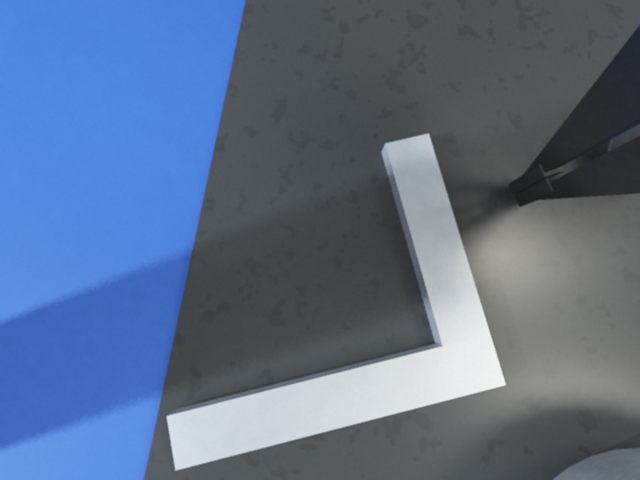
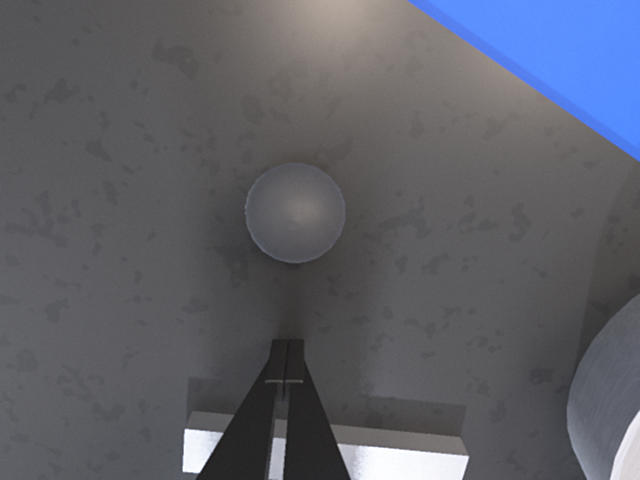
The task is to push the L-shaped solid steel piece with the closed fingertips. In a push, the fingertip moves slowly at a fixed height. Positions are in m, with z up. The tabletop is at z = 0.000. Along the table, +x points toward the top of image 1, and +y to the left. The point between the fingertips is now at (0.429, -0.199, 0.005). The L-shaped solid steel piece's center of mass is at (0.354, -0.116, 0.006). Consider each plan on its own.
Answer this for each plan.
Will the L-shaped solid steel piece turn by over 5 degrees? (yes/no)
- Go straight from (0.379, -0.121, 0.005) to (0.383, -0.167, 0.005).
yes
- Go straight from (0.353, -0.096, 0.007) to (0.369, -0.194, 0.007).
no
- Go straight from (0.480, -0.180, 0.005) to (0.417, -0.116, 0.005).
yes
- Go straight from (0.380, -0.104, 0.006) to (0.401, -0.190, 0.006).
yes
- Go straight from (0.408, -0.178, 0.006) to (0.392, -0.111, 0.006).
yes
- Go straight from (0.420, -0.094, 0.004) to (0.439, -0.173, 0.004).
yes
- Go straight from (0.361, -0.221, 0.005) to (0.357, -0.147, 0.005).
no
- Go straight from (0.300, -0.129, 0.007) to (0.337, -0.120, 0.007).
no
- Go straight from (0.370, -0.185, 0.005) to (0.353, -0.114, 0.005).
no
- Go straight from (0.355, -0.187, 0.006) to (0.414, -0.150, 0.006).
yes
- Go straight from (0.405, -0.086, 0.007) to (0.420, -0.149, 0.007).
yes
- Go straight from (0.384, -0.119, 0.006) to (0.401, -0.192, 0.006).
yes
